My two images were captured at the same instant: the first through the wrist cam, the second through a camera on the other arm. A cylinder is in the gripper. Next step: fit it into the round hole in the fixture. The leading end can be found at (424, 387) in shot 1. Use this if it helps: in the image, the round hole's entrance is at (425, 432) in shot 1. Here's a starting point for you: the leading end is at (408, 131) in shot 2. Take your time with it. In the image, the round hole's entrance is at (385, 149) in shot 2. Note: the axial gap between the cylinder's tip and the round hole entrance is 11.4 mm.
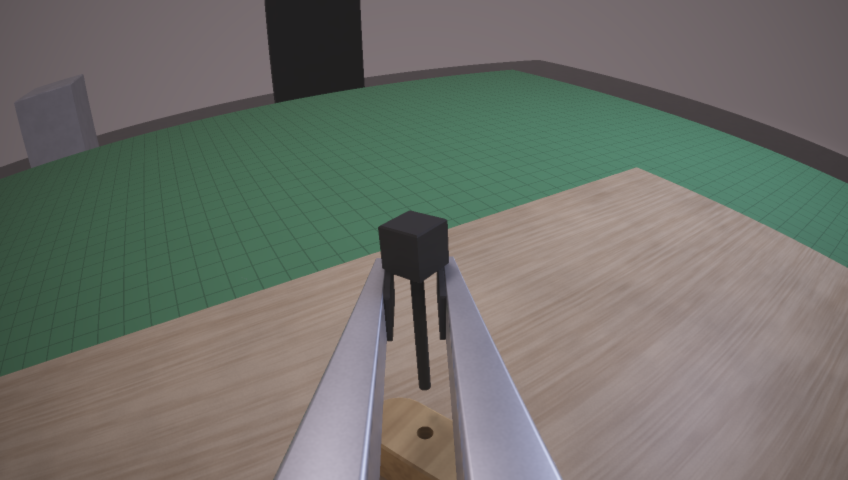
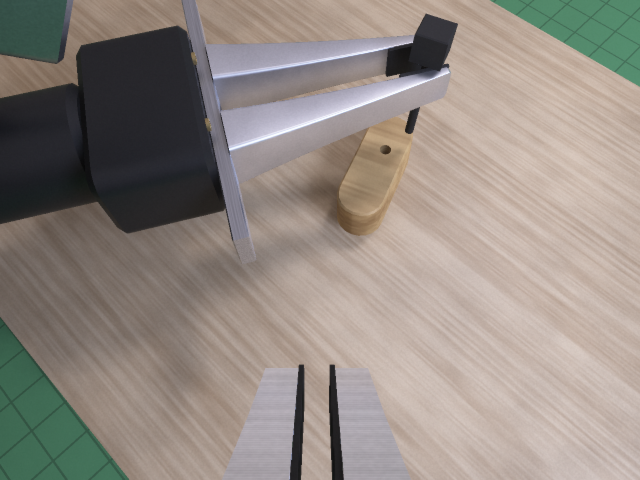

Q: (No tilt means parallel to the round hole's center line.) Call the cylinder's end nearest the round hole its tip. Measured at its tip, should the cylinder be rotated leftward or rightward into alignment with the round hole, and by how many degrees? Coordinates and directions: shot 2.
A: Rightward, 3.3°
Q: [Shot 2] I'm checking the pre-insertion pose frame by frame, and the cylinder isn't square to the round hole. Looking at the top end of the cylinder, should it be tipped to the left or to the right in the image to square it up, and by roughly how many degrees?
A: To the left, about 3.3°
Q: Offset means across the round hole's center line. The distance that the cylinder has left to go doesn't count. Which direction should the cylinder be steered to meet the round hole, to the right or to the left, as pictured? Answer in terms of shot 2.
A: It should be steered to the left.
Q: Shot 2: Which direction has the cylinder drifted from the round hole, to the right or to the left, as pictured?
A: It has drifted to the right.
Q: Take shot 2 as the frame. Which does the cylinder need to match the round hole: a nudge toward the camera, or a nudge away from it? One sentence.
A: It needs a nudge toward the camera.
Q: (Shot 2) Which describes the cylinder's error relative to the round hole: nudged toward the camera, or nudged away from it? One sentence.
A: It's nudged away from the camera.
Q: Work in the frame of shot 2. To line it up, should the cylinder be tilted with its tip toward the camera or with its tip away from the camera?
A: Tilt it 3.8° with its tip away from the camera.
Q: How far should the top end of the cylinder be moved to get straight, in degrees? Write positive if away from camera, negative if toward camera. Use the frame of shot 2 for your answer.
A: -3.8°
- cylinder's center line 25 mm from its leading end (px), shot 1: (420, 327)
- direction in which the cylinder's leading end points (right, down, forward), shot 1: [0.06, 0.90, 0.43]
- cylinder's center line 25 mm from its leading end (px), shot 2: (419, 93)
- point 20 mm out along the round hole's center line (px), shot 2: (388, 124)
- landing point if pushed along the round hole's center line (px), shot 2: (406, 145)
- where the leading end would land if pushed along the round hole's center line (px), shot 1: (425, 408)
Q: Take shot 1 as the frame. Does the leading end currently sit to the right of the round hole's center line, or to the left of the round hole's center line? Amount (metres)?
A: 0.0004 m right
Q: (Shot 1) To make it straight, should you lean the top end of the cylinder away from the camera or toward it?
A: toward
